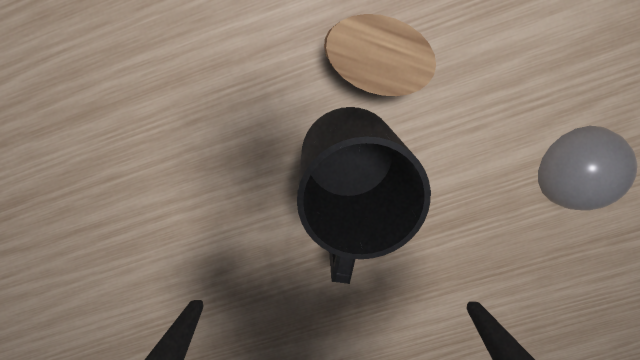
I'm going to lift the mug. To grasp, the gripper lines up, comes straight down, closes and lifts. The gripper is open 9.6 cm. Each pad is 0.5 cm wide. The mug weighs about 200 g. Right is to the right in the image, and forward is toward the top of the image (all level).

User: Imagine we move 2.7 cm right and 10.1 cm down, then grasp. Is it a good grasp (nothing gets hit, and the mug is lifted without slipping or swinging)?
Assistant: Yes
